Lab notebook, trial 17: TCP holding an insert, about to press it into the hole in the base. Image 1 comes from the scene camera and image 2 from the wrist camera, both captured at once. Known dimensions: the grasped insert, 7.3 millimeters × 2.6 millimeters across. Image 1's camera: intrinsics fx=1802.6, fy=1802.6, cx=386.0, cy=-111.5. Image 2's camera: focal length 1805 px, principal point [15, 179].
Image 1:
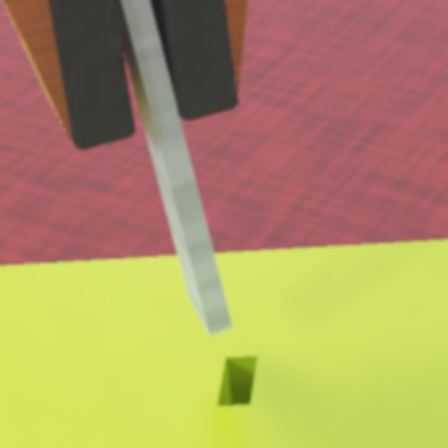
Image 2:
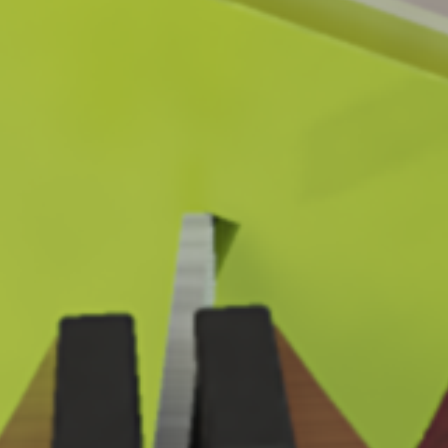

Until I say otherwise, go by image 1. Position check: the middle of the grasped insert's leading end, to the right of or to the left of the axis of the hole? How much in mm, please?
Left, 1.7 mm

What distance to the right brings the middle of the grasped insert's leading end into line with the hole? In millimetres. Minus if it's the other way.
1.7

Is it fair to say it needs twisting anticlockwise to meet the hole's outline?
No

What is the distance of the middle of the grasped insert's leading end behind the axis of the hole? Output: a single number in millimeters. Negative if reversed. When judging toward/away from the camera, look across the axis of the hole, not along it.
3.4

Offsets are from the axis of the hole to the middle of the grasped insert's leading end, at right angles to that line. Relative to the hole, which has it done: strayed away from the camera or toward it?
away

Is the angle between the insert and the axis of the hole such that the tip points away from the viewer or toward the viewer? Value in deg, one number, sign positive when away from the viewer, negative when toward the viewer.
3

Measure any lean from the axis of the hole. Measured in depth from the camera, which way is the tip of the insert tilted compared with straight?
Away from the camera
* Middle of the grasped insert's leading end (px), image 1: [210, 312]
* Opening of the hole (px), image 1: [237, 380]
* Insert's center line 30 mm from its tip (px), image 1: [149, 77]
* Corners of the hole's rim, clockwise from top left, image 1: [225, 357], [258, 355], [250, 404], [216, 406]
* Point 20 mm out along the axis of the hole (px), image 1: [214, 222]
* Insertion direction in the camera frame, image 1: [0.09, 0.92, 0.38]
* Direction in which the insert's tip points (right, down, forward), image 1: [0.16, 0.89, 0.44]
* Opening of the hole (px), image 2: [207, 254]
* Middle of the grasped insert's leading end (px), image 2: [199, 249]
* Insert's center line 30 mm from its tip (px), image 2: [180, 420]
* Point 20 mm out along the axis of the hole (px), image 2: [218, 350]
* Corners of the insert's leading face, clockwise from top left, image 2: [183, 214], [211, 214], [215, 283], [187, 284]
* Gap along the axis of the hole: 6.8 mm
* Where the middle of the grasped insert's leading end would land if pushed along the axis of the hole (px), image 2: [196, 220]
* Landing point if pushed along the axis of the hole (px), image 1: [218, 364]

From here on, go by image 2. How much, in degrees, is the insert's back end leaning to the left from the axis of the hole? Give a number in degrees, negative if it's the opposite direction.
5

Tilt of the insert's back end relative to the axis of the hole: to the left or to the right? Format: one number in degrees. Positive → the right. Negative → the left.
-5

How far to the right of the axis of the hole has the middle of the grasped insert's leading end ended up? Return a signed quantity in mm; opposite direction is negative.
-0.8
